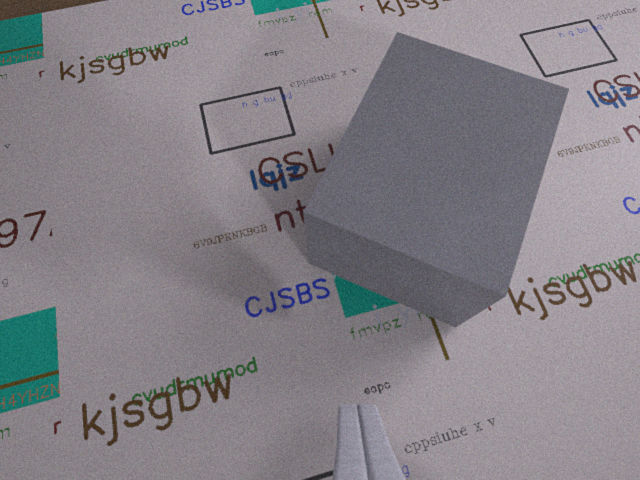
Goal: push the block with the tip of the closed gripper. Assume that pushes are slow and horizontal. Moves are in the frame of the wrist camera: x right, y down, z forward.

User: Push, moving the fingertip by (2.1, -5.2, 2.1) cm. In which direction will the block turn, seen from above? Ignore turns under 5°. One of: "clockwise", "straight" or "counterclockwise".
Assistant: straight
